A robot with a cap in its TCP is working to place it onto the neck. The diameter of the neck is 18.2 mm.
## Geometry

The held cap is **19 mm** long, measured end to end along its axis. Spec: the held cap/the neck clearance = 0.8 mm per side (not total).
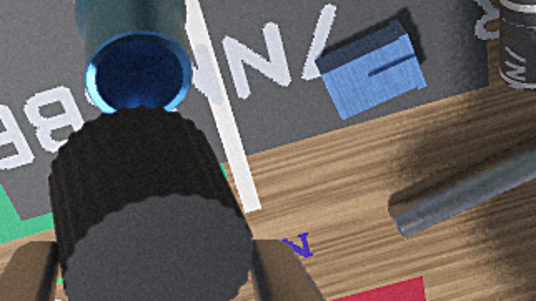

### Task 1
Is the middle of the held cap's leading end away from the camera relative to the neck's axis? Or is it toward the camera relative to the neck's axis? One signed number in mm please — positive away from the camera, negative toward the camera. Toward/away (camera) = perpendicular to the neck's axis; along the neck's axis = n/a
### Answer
2.5

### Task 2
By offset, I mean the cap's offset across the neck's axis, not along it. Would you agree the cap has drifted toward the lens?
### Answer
No

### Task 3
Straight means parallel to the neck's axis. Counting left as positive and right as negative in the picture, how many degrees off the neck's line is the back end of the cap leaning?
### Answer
-7°

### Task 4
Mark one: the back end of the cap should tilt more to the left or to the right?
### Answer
left

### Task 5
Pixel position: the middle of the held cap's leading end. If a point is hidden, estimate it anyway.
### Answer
(132, 176)

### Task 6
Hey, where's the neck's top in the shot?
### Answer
(139, 79)

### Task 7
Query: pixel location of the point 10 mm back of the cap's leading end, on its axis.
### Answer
(146, 221)

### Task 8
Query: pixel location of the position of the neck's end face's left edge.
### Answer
(85, 85)

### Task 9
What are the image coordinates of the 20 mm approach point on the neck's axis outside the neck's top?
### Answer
(149, 154)

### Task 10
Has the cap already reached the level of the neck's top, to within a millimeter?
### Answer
no

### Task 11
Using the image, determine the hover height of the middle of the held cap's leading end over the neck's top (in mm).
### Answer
21.5 mm

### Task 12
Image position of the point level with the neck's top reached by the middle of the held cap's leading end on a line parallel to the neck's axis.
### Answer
(124, 93)

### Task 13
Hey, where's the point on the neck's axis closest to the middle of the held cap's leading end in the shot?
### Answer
(150, 160)

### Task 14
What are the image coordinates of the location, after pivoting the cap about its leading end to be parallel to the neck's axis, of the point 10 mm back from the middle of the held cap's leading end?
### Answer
(137, 224)
